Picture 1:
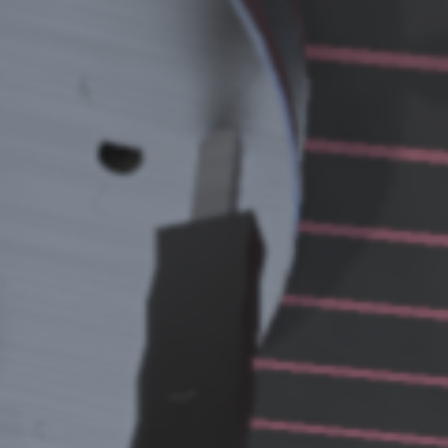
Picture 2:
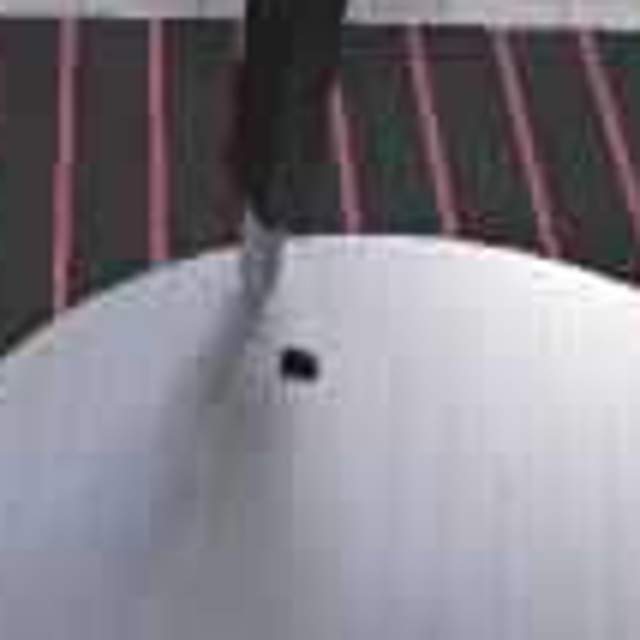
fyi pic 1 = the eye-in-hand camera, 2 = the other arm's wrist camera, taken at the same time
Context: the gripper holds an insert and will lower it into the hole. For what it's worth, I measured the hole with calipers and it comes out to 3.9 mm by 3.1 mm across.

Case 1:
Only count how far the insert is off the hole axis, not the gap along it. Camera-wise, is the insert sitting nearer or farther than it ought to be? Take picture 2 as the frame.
farther
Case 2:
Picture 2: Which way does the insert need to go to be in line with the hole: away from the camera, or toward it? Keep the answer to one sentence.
It needs to go toward the camera.
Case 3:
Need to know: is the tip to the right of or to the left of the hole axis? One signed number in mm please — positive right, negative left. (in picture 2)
-4.2
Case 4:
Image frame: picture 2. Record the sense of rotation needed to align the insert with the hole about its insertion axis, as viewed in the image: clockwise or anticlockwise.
clockwise
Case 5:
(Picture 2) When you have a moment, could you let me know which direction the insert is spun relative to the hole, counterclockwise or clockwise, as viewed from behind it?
Counterclockwise
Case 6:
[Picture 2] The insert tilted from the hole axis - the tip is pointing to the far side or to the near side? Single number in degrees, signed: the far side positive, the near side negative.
-0.3
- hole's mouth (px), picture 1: (120, 155)
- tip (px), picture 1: (222, 137)
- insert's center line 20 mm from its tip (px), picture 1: (203, 324)
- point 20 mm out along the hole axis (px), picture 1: (93, 337)
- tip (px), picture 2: (254, 288)
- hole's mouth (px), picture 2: (295, 366)
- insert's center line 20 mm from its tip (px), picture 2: (280, 107)
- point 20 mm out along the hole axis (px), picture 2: (323, 186)
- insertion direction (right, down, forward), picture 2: [-0.01, 0.73, 0.69]
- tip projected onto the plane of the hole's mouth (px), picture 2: (254, 290)
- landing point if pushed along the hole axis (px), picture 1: (222, 136)
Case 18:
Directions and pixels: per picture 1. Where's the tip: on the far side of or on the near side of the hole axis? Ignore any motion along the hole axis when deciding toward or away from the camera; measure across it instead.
near side
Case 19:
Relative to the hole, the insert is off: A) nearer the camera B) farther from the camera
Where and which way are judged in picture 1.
A
